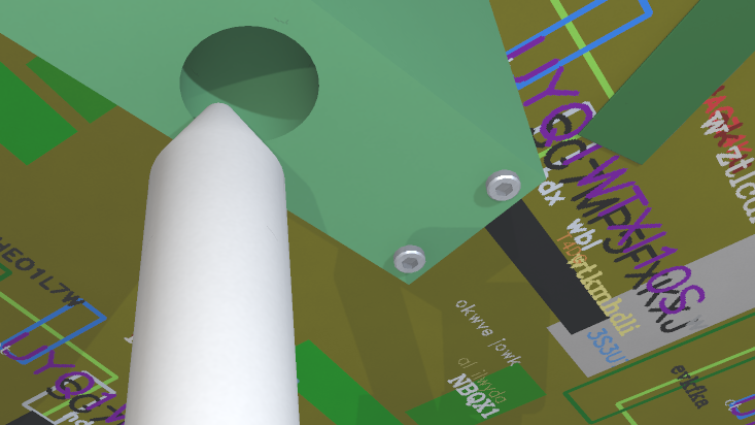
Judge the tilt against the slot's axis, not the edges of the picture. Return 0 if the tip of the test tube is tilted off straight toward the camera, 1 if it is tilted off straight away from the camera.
1
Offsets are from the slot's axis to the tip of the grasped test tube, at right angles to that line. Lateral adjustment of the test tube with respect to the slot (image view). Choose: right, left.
Right
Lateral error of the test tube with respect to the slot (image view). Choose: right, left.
Left
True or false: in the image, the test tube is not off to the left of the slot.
False
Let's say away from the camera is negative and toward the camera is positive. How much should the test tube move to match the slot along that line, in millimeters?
+4.4 mm
